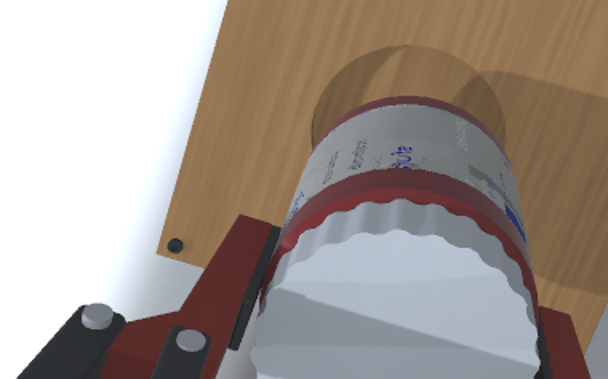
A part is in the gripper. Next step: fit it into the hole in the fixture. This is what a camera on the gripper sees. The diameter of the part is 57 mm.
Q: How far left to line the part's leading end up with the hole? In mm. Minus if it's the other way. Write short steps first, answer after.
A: Leading end at [409, 193], hole at [408, 138]
Gap along the axis ≈ 40.0 mm
Pushed straight in, it lands at [414, 136]
Its miss has a component of 5.1 px right
Scale that way ≈ 3.19 px/mm
Offset = 5.1 / 3.19 = 1.6 mm
Final answer: 1.6

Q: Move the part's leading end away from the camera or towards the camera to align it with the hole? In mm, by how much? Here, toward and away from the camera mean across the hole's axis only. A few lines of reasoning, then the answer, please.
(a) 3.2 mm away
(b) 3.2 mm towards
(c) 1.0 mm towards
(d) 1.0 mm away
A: Leading end at [409, 193], hole at [408, 138]
Gap along the axis ≈ 40.0 mm
Pushed straight in, it lands at [414, 136]
Its miss has a component of 2.9 px towards the camera
Scale that way ≈ 2.97 px/mm
Offset = 2.9 / 2.97 = 1.0 mm
Final answer: d

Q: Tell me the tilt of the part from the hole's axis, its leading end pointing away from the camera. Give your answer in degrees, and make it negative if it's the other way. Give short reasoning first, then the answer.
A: If it were straight, the part would be seen about 26° from end-on
It's seen about 26° from end-on
Its tail end leans 26 - 26 = 0°
Final answer: 0

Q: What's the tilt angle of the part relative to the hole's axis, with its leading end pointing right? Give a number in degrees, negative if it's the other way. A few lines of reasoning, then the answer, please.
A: Leading end at [409, 193]
50 mm back along its center line: [400, 300]
If it were straight, that would be at [400, 300]
The difference has a component of 0.1 px left
At about 4.77 px/mm, that's 0.1 / 4.77 = 0.0 mm
Its tail end leans asin(0.0 / 50) = 0° that way
Final answer: 0
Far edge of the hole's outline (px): [400, 226]
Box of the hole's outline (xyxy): [311, 45, 506, 227]
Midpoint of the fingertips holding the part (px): [400, 286]
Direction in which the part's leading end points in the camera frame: [0.00, -0.26, 0.97]
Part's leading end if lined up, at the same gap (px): [403, 196]
